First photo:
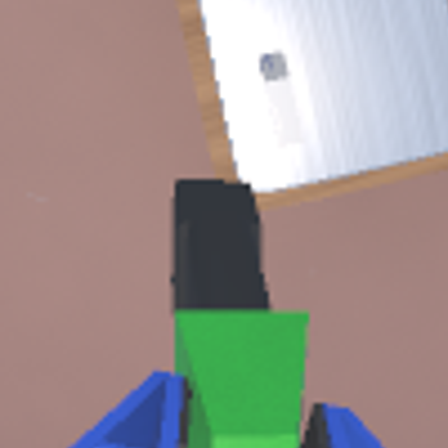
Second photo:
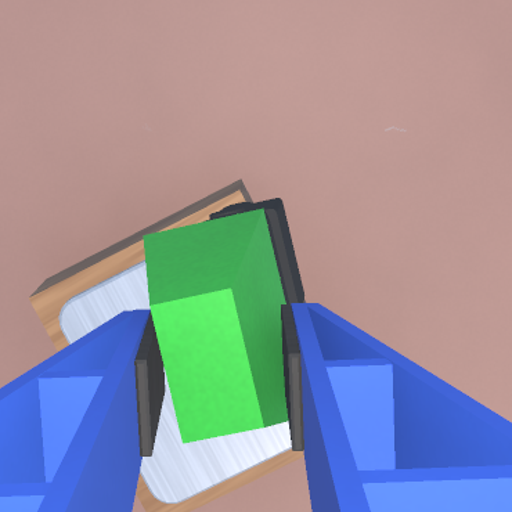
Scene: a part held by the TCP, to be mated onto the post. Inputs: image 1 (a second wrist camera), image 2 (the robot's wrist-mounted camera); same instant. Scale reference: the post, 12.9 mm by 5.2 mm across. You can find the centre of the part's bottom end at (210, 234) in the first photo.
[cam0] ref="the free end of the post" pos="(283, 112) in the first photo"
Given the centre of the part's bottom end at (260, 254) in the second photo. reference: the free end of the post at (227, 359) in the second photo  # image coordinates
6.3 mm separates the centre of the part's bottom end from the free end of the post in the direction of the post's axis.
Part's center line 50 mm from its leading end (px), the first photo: (231, 364)
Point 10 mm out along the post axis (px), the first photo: (286, 125)
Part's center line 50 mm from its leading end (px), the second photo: (235, 306)
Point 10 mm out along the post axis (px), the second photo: (226, 375)
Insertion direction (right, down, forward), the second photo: [0.04, -0.10, 0.99]
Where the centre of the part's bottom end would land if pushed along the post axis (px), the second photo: (260, 248)
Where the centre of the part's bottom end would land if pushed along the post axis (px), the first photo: (210, 223)
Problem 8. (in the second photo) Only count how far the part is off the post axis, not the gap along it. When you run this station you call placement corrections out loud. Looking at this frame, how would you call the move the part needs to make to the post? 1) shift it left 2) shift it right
1
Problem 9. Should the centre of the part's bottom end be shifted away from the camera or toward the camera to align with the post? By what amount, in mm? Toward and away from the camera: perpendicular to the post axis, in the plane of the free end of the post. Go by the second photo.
Away, 25 mm
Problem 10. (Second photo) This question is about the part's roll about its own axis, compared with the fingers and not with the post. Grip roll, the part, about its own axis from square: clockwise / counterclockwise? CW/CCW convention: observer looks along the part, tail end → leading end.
Counterclockwise
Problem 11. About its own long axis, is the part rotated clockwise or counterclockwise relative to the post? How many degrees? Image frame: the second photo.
Clockwise, 14°
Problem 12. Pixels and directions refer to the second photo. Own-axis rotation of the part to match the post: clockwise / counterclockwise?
Counterclockwise
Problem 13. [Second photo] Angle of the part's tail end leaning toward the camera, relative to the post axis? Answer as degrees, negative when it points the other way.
3
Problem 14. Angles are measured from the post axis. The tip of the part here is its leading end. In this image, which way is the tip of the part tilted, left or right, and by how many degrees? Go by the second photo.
Right, 5 degrees
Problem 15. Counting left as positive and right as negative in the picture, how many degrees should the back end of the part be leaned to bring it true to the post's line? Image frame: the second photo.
-5°
